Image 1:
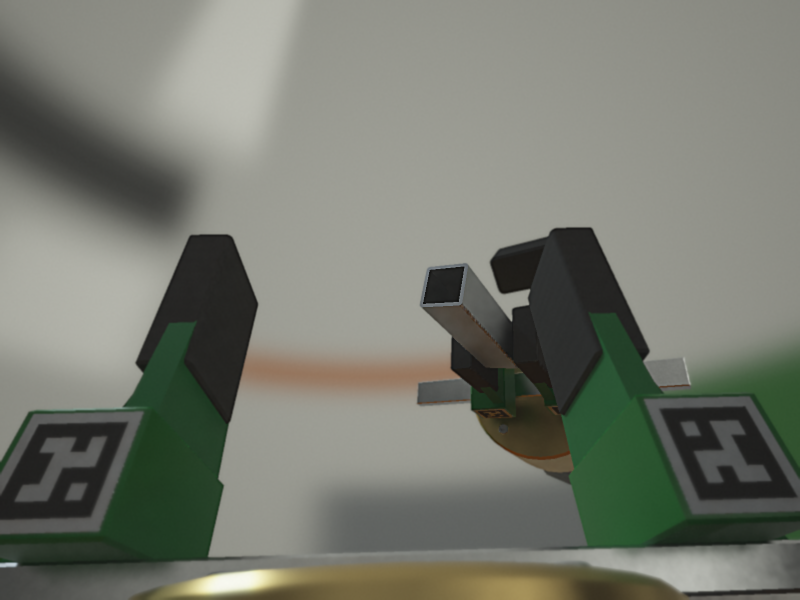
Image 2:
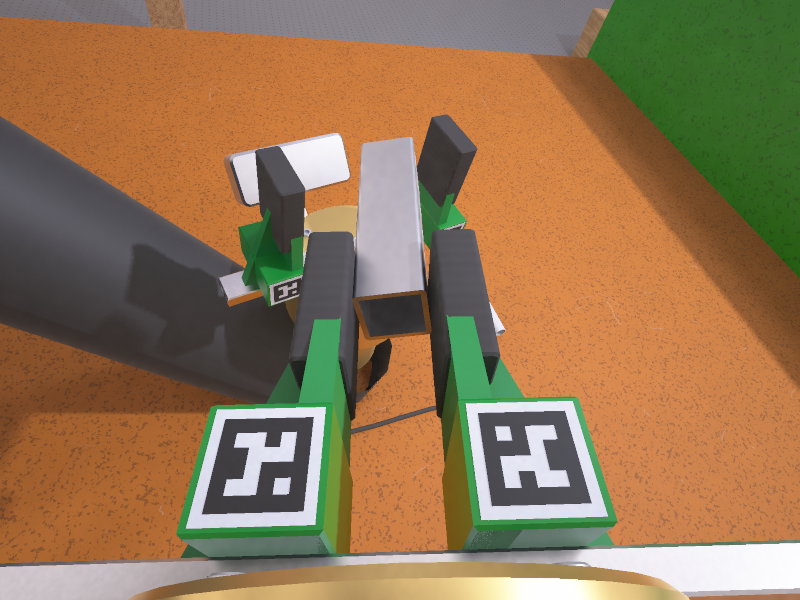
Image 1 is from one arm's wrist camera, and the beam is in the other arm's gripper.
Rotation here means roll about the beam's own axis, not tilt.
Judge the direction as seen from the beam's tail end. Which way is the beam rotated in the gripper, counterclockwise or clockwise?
counterclockwise
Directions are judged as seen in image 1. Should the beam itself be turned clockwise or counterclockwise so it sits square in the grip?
counterclockwise
